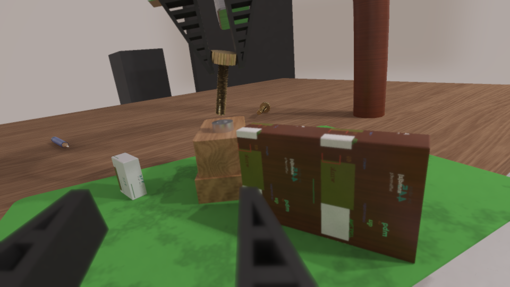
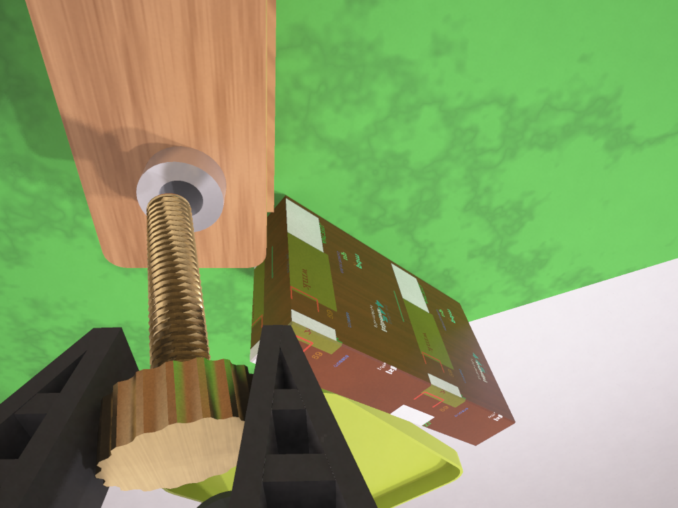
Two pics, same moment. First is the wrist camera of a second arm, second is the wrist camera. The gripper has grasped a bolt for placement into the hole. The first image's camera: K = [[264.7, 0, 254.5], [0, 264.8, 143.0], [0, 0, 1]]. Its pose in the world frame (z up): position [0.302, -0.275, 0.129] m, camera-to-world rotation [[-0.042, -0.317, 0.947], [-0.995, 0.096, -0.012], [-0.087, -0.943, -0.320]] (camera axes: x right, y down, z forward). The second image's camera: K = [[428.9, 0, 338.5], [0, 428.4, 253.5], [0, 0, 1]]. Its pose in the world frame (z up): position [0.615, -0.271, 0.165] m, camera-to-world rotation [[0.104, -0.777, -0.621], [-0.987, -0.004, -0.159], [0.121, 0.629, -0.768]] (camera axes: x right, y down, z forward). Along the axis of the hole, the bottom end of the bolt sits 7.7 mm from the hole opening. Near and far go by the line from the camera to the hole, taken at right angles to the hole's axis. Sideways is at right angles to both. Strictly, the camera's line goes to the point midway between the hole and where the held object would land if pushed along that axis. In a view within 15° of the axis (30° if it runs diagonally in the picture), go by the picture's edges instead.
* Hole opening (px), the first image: (222, 121)
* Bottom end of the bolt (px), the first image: (220, 113)
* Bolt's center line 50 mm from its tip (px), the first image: (223, 60)
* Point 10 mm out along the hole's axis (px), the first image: (221, 111)
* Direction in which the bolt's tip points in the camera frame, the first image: [-0.12, 0.90, 0.42]
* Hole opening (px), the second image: (181, 199)
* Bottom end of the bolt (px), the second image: (169, 209)
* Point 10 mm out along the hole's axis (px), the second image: (174, 222)
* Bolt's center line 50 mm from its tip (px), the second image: (184, 409)
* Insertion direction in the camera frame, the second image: [-0.12, -0.63, 0.77]
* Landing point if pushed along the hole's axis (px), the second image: (174, 192)
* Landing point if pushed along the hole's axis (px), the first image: (221, 121)
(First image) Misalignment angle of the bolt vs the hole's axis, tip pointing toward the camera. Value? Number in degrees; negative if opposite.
-8
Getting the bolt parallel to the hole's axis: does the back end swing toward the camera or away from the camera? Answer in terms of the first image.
Away
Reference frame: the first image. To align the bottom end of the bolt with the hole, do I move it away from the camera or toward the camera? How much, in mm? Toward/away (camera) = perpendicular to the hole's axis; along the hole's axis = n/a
Toward, 2.2 mm
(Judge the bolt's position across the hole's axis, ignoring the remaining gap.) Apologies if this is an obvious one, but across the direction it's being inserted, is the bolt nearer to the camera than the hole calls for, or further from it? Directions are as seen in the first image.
further
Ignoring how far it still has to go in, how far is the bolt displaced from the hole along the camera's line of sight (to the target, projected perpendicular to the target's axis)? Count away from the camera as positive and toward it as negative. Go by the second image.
-1.5 mm
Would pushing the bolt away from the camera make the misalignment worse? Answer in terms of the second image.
No
